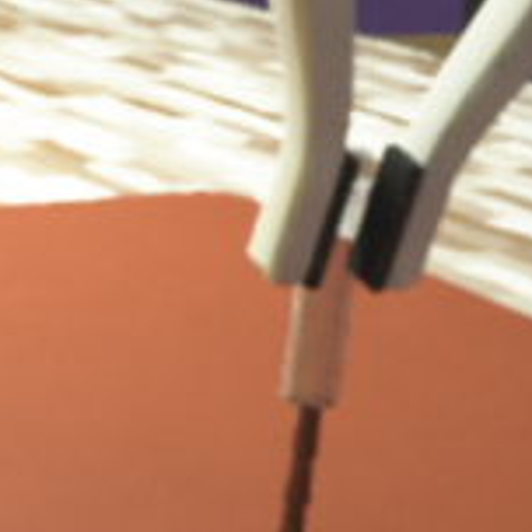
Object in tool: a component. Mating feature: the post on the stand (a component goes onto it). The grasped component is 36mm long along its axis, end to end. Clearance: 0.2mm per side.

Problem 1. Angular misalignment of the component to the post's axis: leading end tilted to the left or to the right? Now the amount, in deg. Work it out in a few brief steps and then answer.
Leading end at (309, 401)
10 mm back along its center line: (319, 331)
If it were straight, that would be at (320, 331)
The difference has a component of 1.0 px to the left
At about 7.26 px/mm, that's 1.0 / 7.26 = 0.1 mm
Its back end leans asin(0.1 / 10) = 1° that way, so its leading end points to the right
Answer: right, 1 degree
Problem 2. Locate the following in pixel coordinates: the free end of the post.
(310, 405)
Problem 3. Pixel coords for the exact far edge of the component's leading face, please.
(310, 395)
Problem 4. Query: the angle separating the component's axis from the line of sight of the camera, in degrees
78 degrees
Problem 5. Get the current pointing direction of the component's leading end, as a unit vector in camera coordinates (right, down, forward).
[-0.14, 0.97, 0.19]
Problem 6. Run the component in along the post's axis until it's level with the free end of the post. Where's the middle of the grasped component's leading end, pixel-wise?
(308, 407)
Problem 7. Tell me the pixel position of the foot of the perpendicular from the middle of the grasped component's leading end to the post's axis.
(311, 399)
